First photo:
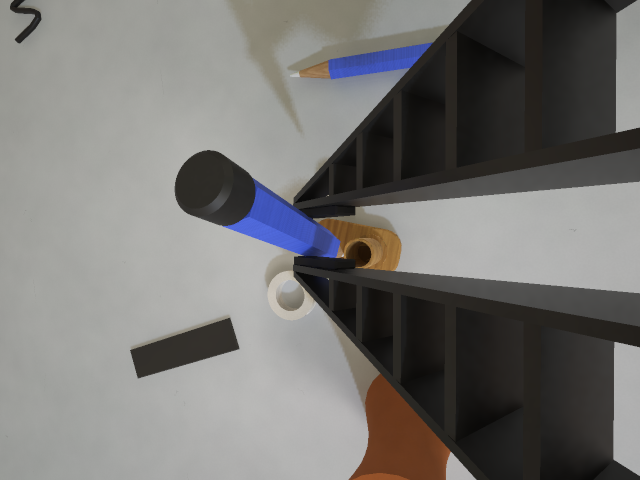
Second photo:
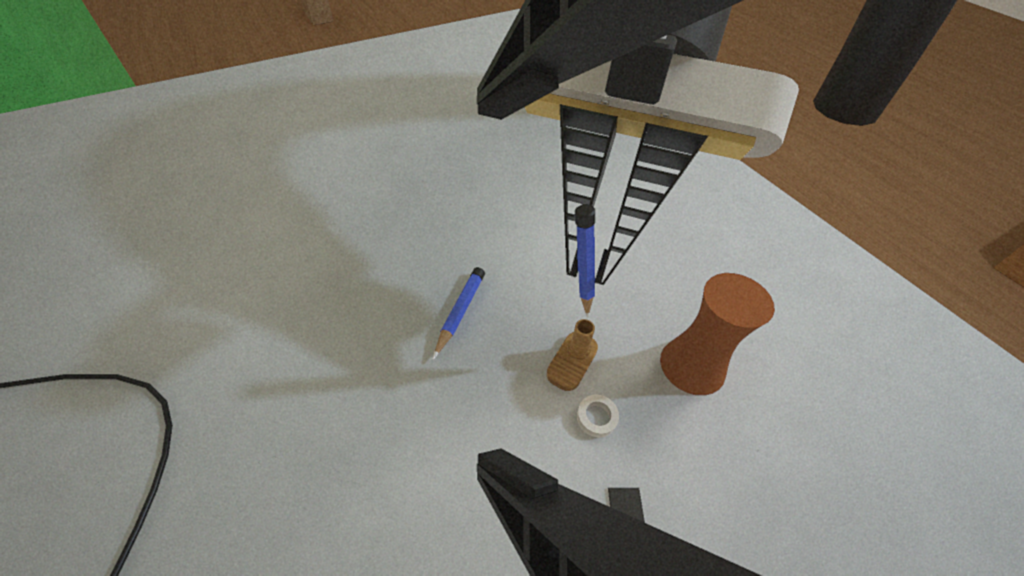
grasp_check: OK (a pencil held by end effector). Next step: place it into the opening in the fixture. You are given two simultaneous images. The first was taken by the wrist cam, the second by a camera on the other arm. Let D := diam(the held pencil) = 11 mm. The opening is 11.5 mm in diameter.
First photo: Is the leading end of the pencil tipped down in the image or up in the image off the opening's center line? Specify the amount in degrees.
10° down

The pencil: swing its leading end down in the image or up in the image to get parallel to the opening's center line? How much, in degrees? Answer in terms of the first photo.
10° up

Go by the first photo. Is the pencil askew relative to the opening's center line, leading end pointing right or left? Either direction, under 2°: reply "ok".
ok
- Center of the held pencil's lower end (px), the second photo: [587, 317]
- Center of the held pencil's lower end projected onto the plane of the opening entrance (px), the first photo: [351, 253]
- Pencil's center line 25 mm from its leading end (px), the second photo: [586, 292]
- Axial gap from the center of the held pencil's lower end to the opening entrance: 1.60 cm
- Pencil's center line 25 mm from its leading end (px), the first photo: [324, 245]
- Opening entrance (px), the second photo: [585, 326]
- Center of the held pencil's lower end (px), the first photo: [342, 255]
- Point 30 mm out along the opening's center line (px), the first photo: [341, 257]
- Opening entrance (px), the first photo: [358, 254]
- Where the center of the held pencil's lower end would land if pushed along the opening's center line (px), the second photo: [583, 330]

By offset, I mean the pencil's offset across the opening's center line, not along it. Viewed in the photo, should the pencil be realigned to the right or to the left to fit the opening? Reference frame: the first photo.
Right

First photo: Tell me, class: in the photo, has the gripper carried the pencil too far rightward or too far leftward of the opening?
It has carried it too far leftward.
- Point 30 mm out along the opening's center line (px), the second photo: [592, 301]

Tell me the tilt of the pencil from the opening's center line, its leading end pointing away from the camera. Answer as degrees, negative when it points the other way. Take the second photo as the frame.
0

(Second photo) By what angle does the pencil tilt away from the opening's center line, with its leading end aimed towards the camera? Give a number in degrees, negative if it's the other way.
0
